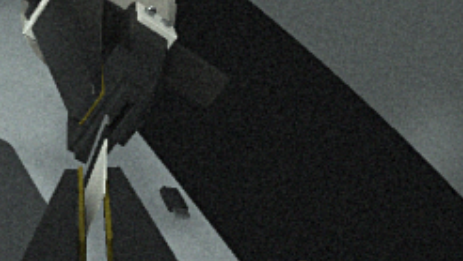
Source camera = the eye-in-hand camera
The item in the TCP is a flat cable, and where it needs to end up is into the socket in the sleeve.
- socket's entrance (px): [110, 131]
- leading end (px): [95, 144]
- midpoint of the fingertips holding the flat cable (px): [93, 186]
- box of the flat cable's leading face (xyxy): [83, 114, 108, 172]
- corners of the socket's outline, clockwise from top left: [128, 101], [134, 105], [93, 158], [87, 155]
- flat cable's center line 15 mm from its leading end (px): [93, 183]
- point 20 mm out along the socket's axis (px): [114, 172]
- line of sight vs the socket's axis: 30°
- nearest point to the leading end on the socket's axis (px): [112, 155]
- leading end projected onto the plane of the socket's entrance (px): [94, 119]

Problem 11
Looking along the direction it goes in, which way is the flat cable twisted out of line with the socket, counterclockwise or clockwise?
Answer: It's twisted 16° counterclockwise out of line.

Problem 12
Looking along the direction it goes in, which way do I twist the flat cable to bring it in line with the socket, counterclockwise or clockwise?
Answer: Twist it 16° clockwise.

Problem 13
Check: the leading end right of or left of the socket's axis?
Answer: left

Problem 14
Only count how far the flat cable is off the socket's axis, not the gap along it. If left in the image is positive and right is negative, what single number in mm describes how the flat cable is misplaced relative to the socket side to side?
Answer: +4.0 mm

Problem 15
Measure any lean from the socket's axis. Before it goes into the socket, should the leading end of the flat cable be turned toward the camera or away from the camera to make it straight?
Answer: away

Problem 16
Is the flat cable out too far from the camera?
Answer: No

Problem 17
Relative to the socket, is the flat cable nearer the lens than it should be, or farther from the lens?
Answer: Nearer

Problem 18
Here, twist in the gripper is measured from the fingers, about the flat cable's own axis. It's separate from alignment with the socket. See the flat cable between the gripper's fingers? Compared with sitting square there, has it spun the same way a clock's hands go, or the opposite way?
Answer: It has spun the same way as a clock's hands, by 19°.

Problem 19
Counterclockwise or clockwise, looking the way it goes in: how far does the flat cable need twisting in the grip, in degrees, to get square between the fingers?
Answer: counterclockwise, 19 degrees

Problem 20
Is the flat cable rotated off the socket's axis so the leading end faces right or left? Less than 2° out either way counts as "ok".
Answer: right
